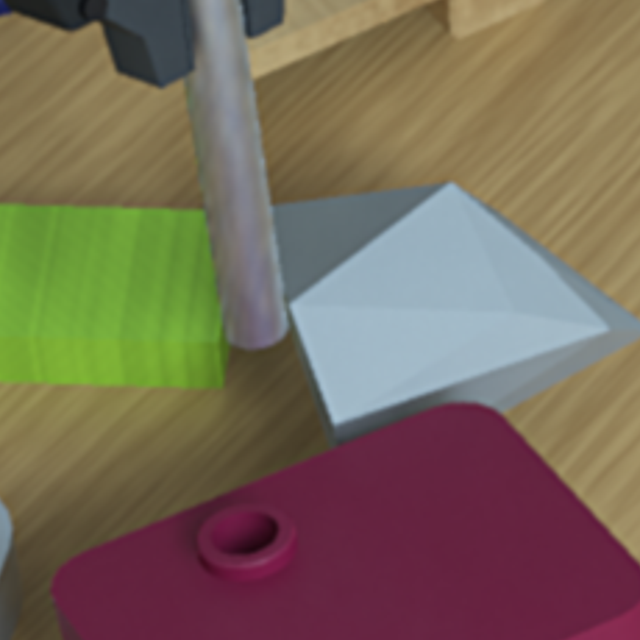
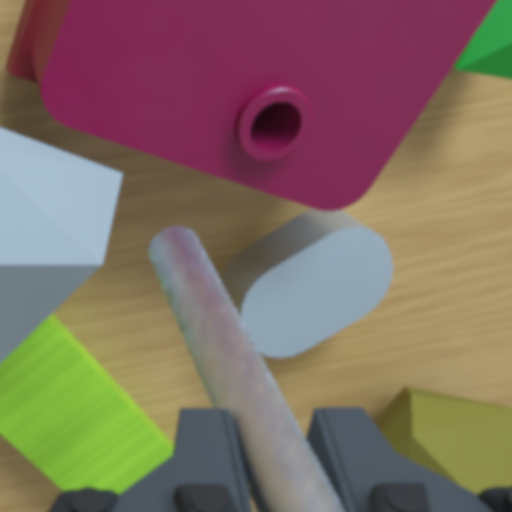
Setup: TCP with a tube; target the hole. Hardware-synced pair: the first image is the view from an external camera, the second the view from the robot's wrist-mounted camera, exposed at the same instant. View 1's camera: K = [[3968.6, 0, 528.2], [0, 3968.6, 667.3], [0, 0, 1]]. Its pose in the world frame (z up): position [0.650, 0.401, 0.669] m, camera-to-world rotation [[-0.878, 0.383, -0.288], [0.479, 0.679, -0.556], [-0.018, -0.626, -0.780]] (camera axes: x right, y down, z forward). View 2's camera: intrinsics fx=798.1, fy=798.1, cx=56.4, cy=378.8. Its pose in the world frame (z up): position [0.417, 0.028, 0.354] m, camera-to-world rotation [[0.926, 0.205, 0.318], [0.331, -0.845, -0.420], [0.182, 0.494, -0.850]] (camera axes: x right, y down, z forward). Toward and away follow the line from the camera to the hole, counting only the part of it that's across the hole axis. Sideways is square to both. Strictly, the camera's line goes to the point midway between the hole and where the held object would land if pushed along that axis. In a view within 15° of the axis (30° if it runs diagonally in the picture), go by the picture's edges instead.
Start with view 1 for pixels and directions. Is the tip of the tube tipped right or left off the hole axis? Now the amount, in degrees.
2° left
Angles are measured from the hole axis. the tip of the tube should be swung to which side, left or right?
right
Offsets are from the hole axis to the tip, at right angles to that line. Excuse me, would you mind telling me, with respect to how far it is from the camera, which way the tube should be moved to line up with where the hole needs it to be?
Nearer the camera
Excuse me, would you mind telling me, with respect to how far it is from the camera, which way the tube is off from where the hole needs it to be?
Too far from the camera
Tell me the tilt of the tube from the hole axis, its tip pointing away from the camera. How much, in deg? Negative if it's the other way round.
2
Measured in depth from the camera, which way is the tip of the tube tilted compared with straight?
Away from the camera
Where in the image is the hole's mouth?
(244, 533)
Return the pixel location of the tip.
(255, 328)
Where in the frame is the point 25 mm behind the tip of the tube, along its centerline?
(236, 202)
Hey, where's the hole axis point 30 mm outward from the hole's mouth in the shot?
(213, 382)
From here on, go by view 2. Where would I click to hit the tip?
(173, 249)
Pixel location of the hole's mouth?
(275, 126)
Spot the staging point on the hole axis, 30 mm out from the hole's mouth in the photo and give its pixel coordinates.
(329, 195)
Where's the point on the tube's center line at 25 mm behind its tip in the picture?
(206, 317)
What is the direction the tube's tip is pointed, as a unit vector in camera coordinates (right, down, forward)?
[-0.12, -0.61, 0.78]
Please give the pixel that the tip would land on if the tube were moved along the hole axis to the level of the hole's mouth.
(155, 205)
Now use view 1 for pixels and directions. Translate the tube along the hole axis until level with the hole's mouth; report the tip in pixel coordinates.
(273, 418)
